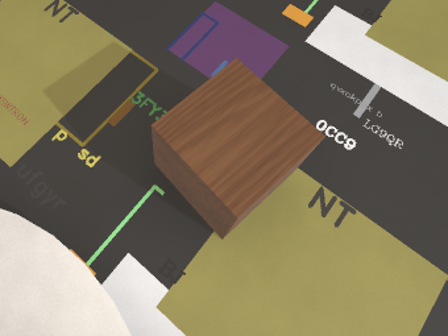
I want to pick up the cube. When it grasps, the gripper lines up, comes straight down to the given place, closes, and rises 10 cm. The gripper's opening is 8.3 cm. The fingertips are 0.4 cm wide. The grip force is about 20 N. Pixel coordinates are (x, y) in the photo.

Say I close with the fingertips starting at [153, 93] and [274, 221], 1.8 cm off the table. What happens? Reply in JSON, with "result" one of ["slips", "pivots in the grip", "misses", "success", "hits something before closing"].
{"result": "success"}
